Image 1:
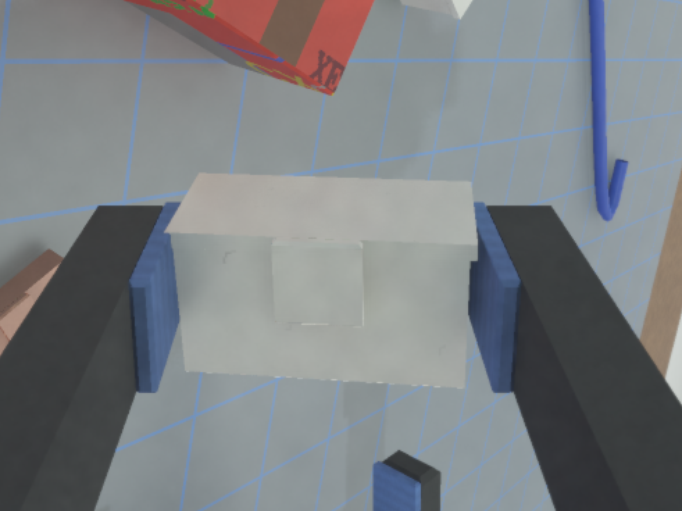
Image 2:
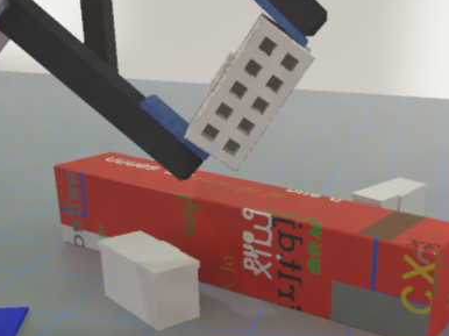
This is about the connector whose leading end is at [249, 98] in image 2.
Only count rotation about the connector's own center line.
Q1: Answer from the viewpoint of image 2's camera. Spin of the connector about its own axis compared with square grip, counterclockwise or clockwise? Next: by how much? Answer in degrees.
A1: Counterclockwise, 6.7°

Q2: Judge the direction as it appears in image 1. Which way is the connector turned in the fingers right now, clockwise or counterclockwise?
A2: Clockwise
